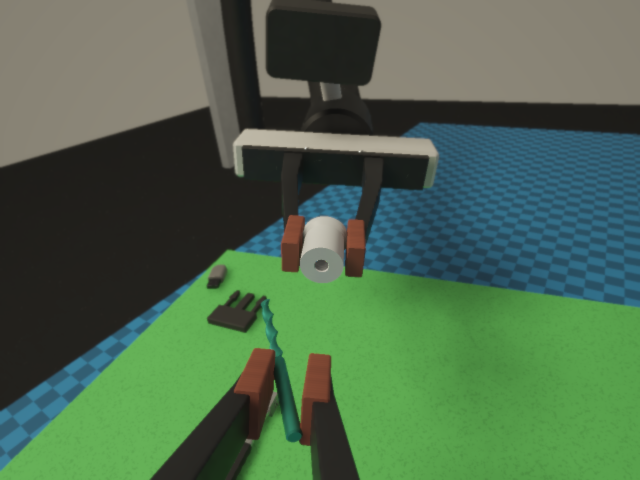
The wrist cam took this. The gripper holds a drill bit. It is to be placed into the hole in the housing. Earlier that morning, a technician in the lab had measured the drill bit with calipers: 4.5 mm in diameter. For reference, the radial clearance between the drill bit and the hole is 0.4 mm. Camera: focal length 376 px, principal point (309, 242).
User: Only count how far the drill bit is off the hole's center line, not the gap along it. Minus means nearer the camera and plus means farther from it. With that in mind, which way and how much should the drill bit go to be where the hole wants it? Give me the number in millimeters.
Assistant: -22.4 mm
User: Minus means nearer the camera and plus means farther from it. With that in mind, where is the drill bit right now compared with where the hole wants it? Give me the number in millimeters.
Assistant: +22.4 mm
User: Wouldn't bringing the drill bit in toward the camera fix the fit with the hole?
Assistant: Yes
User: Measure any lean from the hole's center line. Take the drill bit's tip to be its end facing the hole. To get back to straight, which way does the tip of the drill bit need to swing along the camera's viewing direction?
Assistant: Toward the camera
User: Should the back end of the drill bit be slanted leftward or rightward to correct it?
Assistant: It should be slanted leftward.
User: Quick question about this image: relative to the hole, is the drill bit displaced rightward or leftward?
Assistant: It's displaced leftward.
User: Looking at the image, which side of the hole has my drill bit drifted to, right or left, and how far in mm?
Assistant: Left, 19.1 mm
